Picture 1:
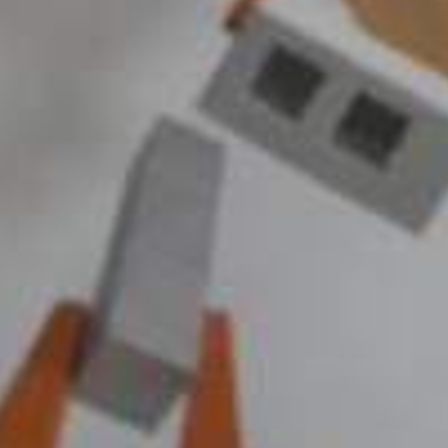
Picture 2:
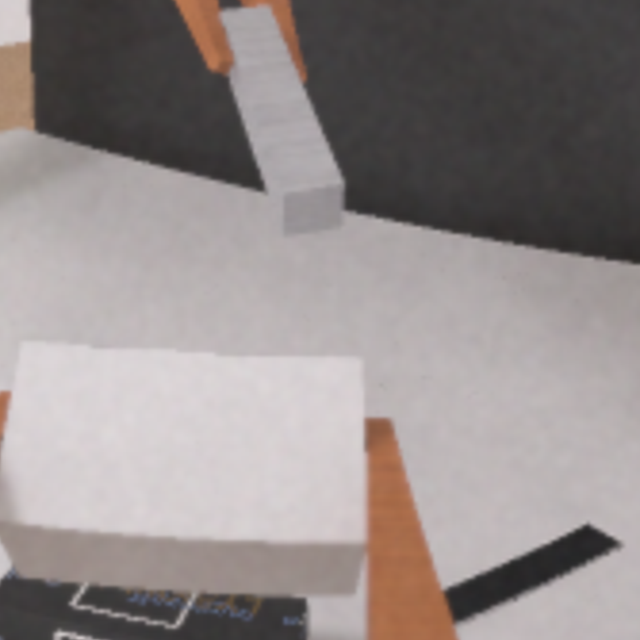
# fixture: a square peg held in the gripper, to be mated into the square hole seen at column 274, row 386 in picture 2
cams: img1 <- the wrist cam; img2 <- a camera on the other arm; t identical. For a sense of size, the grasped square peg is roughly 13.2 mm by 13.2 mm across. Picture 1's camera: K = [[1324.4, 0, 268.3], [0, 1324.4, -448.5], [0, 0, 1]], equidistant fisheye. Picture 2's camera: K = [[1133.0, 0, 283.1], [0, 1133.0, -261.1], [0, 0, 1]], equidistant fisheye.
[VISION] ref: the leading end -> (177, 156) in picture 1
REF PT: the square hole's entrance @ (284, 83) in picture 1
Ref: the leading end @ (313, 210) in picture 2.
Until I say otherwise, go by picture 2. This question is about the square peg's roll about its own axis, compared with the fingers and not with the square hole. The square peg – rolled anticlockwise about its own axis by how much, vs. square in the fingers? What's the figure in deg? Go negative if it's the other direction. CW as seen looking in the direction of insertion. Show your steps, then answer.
Across its leading end, its midline runs from (282, 215) to (343, 205)
Square in the fingers, that would run from (286, 205) to (339, 216)
So it's rolled about 27° clockwise
Final answer: -27
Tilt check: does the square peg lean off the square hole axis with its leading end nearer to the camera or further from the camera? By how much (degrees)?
9° nearer
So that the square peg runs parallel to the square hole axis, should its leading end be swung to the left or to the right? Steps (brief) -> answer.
Leading end at (313, 210)
50 mm back along its center line: (262, 76)
If it were straight, that would be at (312, 49)
The difference has a component of 50.4 px to the left
At about 4.07 px/mm, that's 50.4 / 4.07 = 12.4 mm
Its back end leans asin(12.4 / 50) = 14° that way, so its leading end points to the right
Final answer: Left
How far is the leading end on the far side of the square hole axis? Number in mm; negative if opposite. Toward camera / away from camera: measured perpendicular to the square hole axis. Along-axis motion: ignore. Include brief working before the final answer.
Picture 2: leading end at (313, 210), square hole at (274, 386)
Picture 1: leading end at (177, 156), square hole at (284, 83)
Let g be the gap along the axis, d the offset away from picture 2's camera, and s the offset to the right in picture 2
s ≈ 7.0 mm
In picture 2 it looks 38.4 mm out along the axis: 0.88 g - 0.48 d + 0.01 s = 38.4
In picture 1 it looks 23.5 mm out along the axis: 0.23 g + 0.95 d + 0.22 s = 23.5
Solving: g = 49.6 mm, d = 11.1 mm
Final answer: 11.1
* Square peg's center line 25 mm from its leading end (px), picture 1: (163, 222)
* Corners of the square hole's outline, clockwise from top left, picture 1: (273, 41), (327, 72), (296, 124), (242, 93)
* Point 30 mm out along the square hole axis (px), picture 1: (260, 107)
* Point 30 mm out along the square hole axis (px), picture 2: (278, 254)
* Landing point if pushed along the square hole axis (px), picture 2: (313, 414)
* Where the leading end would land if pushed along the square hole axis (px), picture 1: (231, 108)
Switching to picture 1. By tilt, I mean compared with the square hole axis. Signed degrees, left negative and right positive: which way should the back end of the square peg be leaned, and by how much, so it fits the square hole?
-8°
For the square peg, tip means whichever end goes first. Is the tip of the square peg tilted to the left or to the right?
The tip is tilted to the left.
